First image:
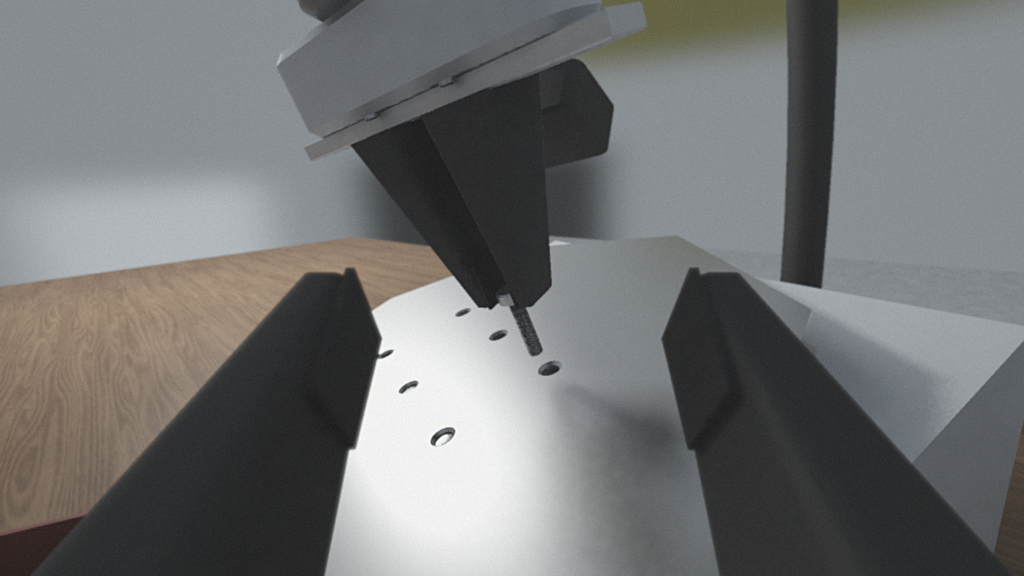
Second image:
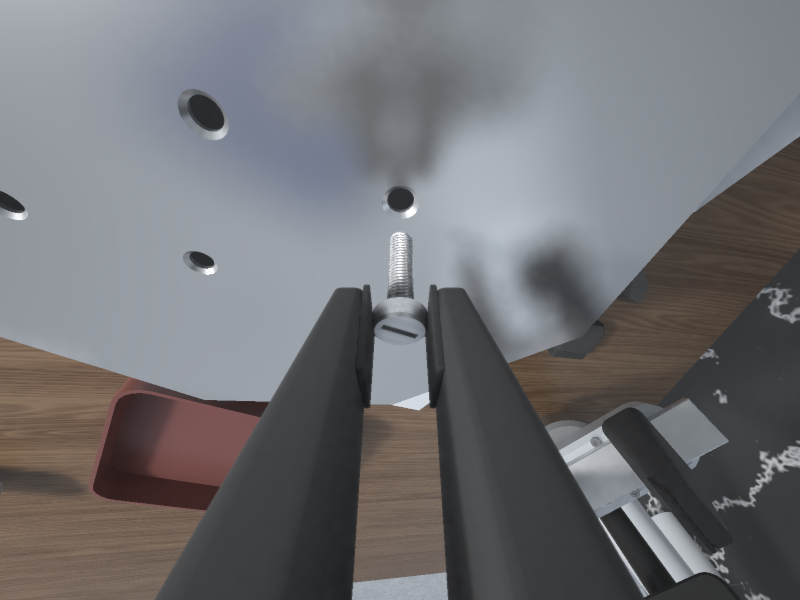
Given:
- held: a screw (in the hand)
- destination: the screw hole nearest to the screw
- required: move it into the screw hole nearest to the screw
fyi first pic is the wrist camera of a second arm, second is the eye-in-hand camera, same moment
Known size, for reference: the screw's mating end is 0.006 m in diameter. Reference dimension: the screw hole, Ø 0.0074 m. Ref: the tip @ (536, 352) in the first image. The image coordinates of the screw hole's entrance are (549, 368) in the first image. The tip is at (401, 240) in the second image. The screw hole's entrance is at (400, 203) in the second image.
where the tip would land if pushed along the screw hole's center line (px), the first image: (544, 374)

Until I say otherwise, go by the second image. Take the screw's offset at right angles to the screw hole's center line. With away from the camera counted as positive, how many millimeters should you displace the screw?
-4.2 mm
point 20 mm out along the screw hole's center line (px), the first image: (533, 325)
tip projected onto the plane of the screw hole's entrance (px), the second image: (401, 216)
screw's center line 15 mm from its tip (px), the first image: (522, 319)
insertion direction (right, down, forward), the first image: [0.32, 0.87, 0.37]
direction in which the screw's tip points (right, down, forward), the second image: [0.01, -0.77, 0.64]
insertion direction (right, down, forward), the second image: [0.00, -0.75, 0.66]

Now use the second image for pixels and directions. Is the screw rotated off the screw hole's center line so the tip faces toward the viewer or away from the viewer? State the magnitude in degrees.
toward, 1.1°
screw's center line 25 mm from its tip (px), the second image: (400, 318)

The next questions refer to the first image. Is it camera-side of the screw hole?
Yes.
